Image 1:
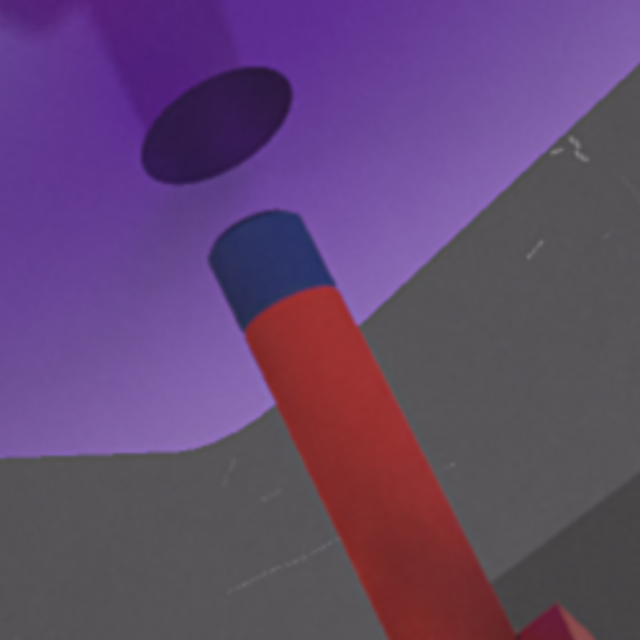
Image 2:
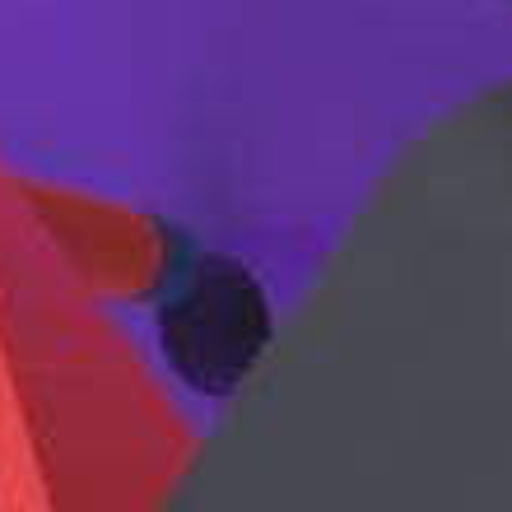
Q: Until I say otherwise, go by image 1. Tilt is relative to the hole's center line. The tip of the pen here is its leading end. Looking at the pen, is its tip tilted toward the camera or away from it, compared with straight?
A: toward
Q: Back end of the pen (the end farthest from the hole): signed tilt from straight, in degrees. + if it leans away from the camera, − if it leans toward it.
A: 4°
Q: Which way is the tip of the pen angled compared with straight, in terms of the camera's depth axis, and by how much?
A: Toward the camera, 4°
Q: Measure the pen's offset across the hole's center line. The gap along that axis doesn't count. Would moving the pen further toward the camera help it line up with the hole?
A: Yes
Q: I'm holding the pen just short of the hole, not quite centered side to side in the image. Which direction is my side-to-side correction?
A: Rightward.
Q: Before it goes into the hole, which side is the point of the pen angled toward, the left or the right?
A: It's angled toward the right.
